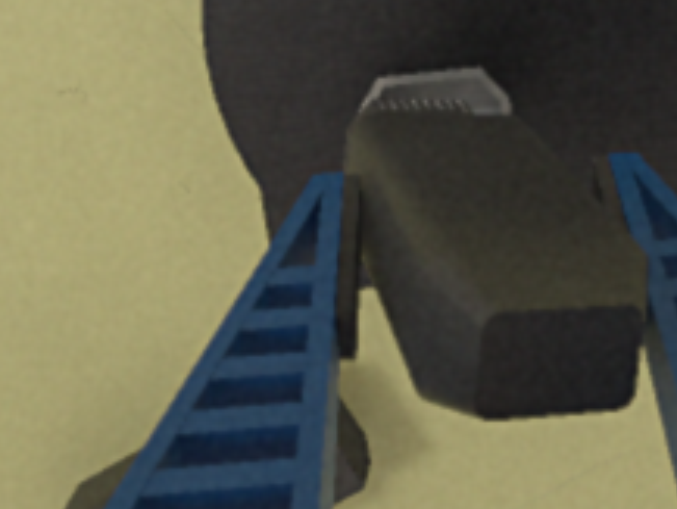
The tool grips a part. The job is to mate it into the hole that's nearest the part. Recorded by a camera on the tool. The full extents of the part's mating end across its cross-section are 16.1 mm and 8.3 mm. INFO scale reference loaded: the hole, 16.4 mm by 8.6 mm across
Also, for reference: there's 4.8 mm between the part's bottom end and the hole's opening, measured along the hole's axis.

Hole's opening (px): (434, 114)
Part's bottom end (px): (413, 133)
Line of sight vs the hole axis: 24°
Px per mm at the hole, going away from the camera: 7.7
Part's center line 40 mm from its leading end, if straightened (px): (349, 339)
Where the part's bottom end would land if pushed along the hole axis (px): (418, 116)
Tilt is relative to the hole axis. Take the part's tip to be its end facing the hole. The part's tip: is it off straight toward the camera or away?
Away, by 9°.
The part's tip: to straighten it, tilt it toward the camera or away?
Toward, by 9°.
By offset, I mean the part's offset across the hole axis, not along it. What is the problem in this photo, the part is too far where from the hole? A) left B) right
A
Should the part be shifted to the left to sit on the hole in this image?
No
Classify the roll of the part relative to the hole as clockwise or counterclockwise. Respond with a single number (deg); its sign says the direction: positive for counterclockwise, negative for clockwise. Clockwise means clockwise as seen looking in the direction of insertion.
-14
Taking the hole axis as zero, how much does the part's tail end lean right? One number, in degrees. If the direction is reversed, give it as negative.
19
